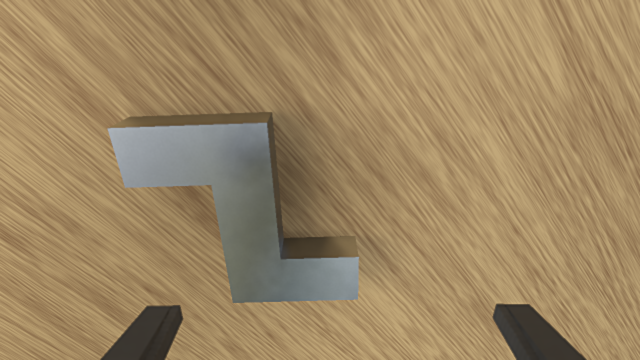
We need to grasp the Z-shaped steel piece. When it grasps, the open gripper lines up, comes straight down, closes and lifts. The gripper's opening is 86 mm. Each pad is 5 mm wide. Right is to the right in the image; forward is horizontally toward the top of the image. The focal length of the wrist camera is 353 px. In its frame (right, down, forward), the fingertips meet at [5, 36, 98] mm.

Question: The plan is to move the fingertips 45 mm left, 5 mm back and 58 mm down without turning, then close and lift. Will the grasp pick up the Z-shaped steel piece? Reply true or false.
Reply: true
